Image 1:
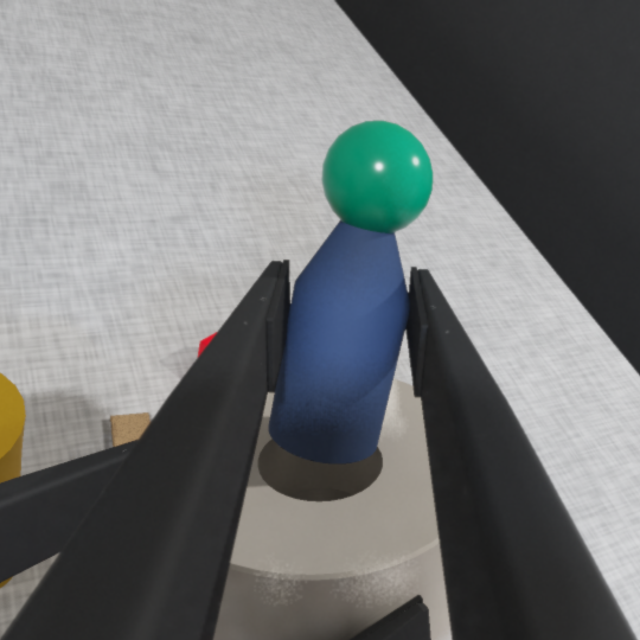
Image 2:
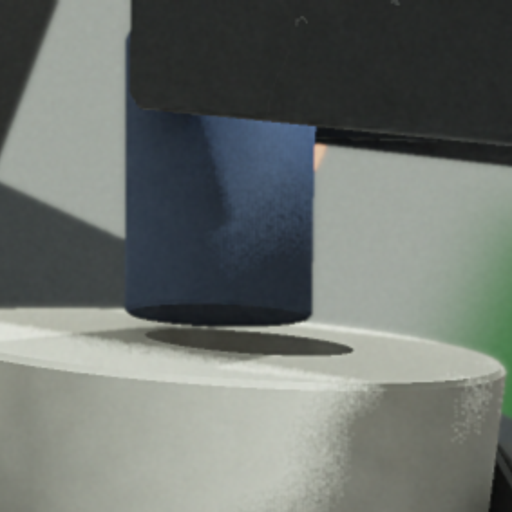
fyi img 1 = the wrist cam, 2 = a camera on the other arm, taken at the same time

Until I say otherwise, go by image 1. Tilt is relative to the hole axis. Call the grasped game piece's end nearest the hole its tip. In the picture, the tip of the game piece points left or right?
left

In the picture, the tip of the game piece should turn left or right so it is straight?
right

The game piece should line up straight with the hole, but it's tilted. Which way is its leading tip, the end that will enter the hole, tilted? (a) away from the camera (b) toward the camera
b

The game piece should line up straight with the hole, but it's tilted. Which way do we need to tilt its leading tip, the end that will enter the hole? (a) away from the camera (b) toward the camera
a

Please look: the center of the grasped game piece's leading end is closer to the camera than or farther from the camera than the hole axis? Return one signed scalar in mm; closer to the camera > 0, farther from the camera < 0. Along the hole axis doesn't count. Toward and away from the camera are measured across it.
-5.1

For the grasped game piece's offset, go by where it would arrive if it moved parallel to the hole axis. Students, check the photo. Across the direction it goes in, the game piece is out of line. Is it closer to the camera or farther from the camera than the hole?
Farther

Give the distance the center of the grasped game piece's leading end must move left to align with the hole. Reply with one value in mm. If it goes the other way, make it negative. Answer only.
0.3
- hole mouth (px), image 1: [321, 459]
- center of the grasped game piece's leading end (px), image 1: [323, 436]
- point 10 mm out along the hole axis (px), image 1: [322, 423]
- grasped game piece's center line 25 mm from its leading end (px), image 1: [344, 335]
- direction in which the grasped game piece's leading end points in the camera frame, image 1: [-0.23, 0.92, 0.30]
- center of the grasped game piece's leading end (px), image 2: [219, 316]
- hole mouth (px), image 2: [250, 341]
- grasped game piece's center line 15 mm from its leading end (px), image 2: [220, 203]
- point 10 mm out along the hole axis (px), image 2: [255, 264]
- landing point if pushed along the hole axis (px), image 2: [218, 337]
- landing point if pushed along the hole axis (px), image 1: [323, 446]

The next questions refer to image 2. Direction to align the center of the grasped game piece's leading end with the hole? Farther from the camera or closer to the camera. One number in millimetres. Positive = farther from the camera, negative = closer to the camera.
-2.7

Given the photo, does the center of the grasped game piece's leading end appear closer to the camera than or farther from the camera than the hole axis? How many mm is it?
2.7 mm farther

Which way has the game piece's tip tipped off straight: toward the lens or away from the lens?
Toward the lens, by 12°.

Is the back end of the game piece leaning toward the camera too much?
No
